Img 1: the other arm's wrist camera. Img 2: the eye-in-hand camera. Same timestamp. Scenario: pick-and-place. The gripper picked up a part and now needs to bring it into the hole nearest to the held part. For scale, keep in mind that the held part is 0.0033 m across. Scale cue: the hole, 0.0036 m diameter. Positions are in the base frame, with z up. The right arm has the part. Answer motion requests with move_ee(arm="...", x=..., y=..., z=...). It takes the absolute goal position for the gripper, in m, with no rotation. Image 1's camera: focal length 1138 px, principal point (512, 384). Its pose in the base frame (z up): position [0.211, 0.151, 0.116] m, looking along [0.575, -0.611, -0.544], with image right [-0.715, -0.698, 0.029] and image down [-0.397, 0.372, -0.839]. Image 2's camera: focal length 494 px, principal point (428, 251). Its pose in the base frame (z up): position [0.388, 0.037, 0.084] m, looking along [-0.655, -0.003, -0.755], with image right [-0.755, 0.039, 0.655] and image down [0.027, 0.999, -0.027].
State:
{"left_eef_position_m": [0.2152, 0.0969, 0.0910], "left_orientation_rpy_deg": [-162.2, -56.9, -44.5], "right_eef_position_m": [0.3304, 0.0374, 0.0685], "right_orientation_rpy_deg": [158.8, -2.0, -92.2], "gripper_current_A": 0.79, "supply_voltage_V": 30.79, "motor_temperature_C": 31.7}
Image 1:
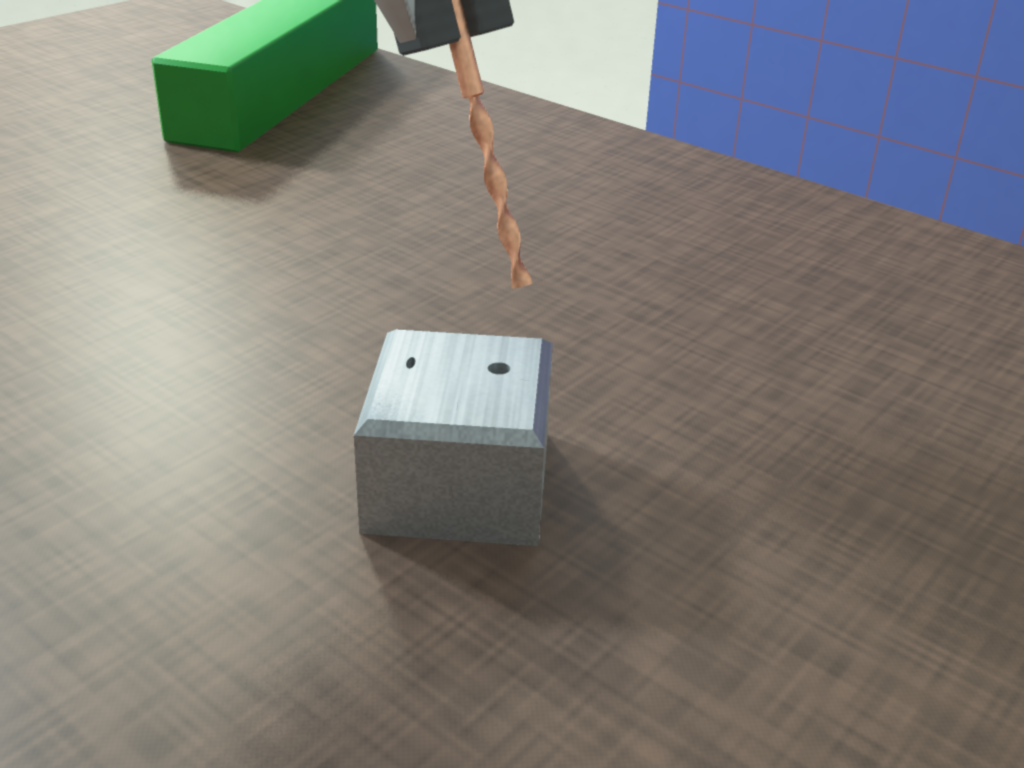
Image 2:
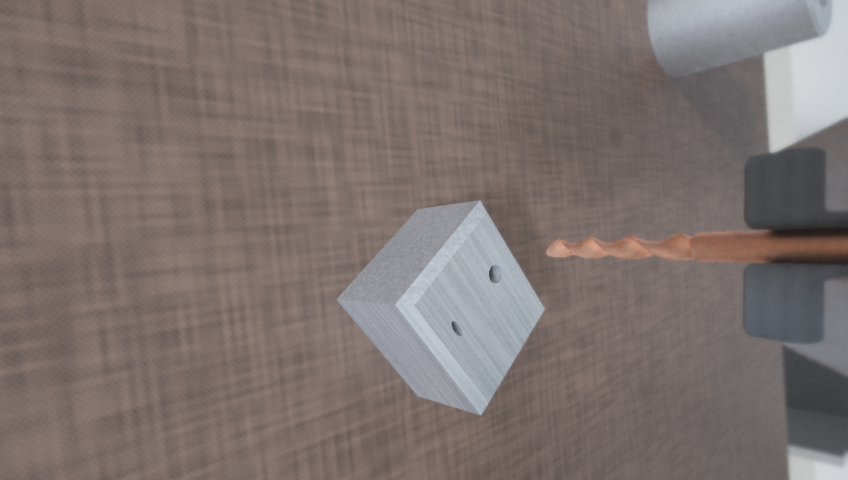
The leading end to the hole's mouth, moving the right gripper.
move_ee(arm="right", x=0.3305, y=0.0420, z=0.0554)
